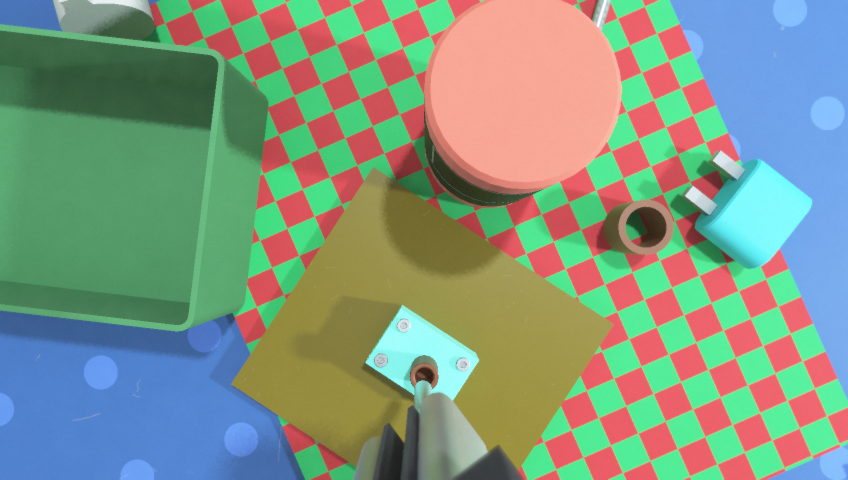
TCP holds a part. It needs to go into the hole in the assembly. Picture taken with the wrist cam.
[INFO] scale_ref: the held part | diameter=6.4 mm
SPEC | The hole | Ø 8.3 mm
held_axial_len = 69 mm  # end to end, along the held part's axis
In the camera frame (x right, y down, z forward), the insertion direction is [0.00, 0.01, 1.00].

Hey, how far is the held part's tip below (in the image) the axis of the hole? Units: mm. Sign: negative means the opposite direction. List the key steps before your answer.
Tip at (423, 388), hole at (424, 377)
Gap along the axis ≈ 28.5 mm
Pushed straight in, it lands at (423, 369)
Its miss has a component of 7.9 px toward the top of the picture
Scale that way ≈ 2.27 px/mm
Offset = 7.9 / 2.27 = 3.5 mm
=> -3.5

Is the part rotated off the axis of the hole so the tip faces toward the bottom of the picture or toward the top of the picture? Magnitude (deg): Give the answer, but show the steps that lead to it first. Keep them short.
Tip at (423, 388)
10 mm back along its center line: (423, 397)
If it were straight, that would be at (422, 397)
The difference has a component of 0.2 px toward the bottom of the picture
At about 2.77 px/mm, that's 0.2 / 2.77 = 0.1 mm
Its back end leans asin(0.1 / 10) = 1° that way, so its tip points toward the top of the picture
=> 1° up

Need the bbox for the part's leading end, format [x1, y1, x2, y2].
[414, 380, 431, 397]

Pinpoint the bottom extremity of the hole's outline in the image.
(424, 386)

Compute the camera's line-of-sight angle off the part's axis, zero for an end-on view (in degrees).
17
